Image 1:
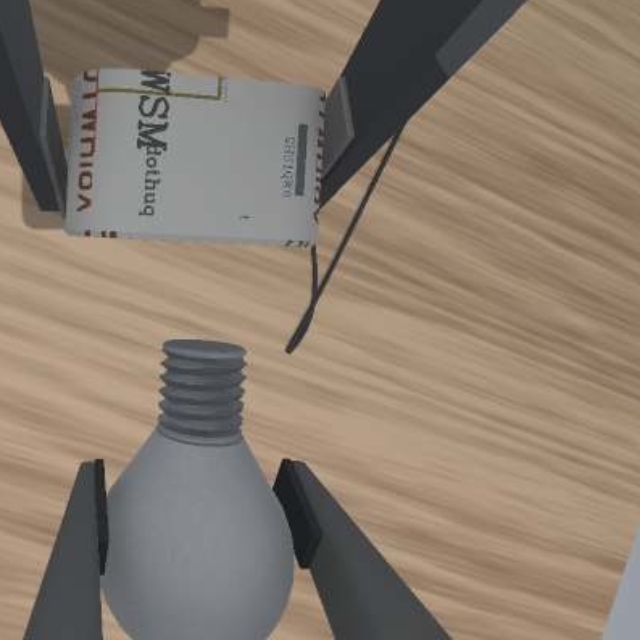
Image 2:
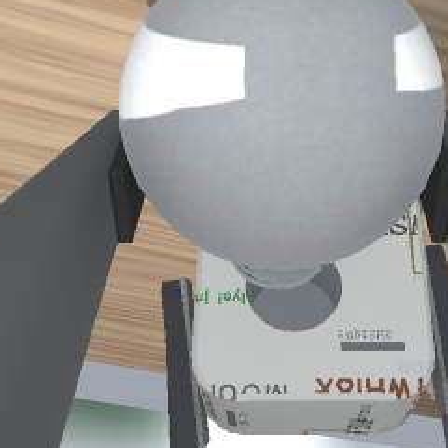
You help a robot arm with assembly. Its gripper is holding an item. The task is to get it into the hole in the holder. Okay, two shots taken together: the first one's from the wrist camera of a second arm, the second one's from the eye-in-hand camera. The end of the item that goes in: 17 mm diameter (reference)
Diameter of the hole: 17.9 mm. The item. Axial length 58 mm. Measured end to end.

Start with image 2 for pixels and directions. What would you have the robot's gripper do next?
Tilt the item's tail end 2 degrees away from the camera, pivoting on its leading end. Move the item 3 mm right and 1 mm away from the camera. Then push it straight in.
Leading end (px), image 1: (204, 345)
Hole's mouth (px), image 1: (194, 241)
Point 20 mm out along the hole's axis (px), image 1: (188, 342)
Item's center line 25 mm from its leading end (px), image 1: (196, 473)
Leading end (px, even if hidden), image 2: (277, 243)
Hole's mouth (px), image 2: (293, 285)
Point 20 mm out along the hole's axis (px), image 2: (295, 237)
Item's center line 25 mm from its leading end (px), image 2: (280, 168)
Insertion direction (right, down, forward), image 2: [-0.01, 0.51, 0.86]
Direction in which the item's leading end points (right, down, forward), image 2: [-0.03, 0.48, 0.88]
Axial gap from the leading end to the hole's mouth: 20 mm
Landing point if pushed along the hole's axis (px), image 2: (278, 292)
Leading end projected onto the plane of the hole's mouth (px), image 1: (209, 242)
